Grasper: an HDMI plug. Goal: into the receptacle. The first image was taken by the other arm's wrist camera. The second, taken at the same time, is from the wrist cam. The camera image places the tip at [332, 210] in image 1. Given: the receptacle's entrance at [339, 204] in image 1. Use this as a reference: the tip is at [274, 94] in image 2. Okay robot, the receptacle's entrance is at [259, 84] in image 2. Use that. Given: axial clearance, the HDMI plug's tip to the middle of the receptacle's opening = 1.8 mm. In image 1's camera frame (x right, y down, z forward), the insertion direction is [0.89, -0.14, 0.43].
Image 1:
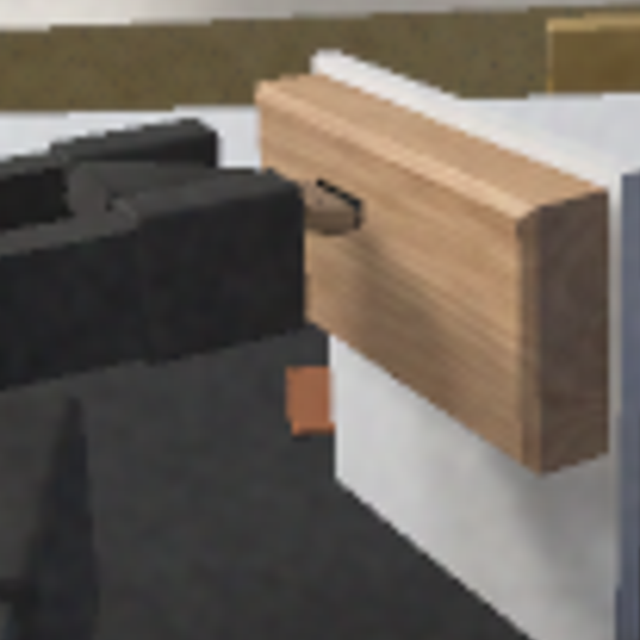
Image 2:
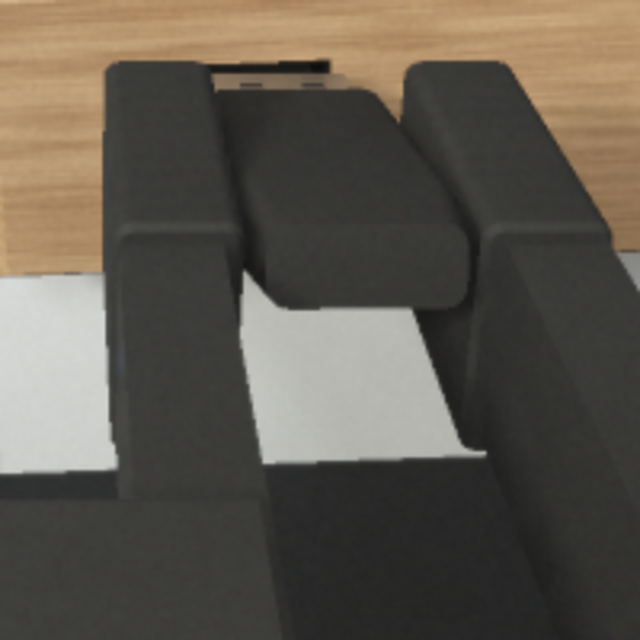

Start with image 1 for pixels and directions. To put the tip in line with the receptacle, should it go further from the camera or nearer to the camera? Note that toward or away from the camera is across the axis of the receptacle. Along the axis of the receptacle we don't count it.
Further
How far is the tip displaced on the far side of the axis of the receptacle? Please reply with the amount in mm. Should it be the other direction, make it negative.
-1
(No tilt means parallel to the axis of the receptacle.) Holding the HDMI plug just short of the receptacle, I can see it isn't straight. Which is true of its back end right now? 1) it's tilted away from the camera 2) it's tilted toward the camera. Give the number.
2
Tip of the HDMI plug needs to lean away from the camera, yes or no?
No
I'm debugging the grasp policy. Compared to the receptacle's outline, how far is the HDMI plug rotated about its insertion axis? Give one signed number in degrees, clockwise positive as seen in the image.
3°
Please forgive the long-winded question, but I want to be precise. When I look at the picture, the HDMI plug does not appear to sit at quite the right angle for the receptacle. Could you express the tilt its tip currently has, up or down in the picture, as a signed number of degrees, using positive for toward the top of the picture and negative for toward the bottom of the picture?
-12°
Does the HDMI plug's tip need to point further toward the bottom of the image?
No
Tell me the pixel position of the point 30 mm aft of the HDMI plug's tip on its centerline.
[143, 201]
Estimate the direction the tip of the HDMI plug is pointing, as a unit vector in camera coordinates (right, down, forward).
[0.87, 0.10, 0.49]
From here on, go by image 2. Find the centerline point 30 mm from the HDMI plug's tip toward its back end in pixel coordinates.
[341, 218]
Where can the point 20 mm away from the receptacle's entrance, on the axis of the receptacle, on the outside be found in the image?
[292, 207]
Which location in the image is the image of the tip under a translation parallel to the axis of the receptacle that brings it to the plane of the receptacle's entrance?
[272, 84]
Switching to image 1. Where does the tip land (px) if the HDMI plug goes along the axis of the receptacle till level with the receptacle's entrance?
[343, 207]
